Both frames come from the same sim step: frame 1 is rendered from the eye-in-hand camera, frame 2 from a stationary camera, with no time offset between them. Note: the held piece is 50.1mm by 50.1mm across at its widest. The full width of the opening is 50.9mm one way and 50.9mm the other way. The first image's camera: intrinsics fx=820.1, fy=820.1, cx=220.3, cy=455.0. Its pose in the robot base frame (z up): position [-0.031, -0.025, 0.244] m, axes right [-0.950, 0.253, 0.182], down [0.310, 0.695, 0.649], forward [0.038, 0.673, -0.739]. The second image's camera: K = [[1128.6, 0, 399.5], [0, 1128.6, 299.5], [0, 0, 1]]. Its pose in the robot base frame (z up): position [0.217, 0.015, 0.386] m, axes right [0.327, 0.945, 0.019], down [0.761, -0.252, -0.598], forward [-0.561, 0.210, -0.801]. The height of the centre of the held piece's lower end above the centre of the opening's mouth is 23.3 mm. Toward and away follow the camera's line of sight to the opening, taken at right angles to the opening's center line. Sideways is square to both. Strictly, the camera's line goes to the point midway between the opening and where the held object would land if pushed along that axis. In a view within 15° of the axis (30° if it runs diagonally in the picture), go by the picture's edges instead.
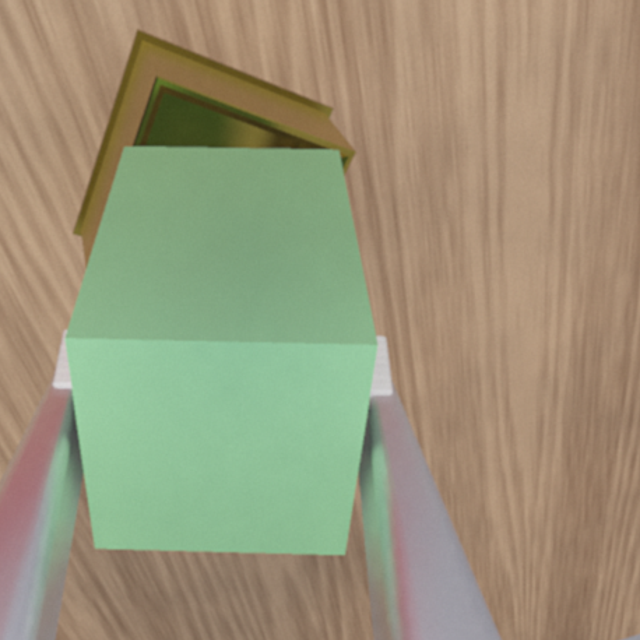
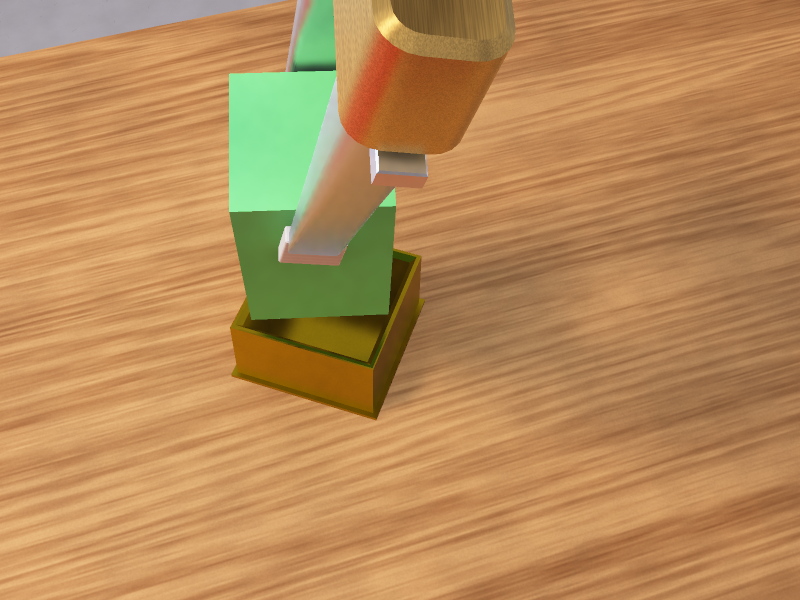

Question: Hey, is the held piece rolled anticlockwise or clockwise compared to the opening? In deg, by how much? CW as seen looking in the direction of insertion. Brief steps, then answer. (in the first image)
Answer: Across its tip, its midline runs from (131, 244) to (328, 248)
Matched to the opening, that would run from (136, 208) to (318, 282)
So it's rolled about 23° anticlockwise
Answer: 23 degrees anticlockwise
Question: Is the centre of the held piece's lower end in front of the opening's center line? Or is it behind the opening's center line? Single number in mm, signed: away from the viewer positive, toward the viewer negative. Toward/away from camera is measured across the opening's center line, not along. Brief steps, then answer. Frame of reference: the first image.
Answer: The first image: tip at (230, 246), opening at (219, 217)
The second image: tip at (318, 255), opening at (328, 290)
Let g be the gap along the axis, d the offset away from the first image's camera, and s the offset to the right in the first image
s ≈ -0.2 mm
In the first image it looks 7.6 mm out along the axis: 0.45 g + 0.89 d = 7.6
In the second image it looks -3.1 mm across the axis (right is positive): 0.94 d - 0.35 s = -3.1
Solving: g = 23.6 mm, d = -3.4 mm
Answer: -3.4
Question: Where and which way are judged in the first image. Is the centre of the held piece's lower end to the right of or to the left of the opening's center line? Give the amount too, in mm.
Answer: 0.2 mm left
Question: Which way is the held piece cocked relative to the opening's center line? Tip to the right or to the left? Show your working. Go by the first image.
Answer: Tip at (230, 246)
50 mm back along its center line: (224, 359)
If it were straight, that would be at (275, 356)
The difference has a component of 48.1 px to the left
At about 4.81 px/mm, that's 48.1 / 4.81 = 10.0 mm
Its tail end leans asin(10.0 / 50) = 12° that way, so its tip points to the right
Answer: Right
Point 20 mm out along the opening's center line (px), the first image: (233, 251)
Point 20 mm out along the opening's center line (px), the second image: (326, 258)
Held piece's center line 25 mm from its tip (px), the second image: (316, 224)
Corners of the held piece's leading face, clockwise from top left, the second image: (250, 199), (381, 195), (388, 314), (251, 319)
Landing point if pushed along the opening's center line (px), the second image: (320, 293)
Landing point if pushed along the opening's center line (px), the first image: (213, 207)
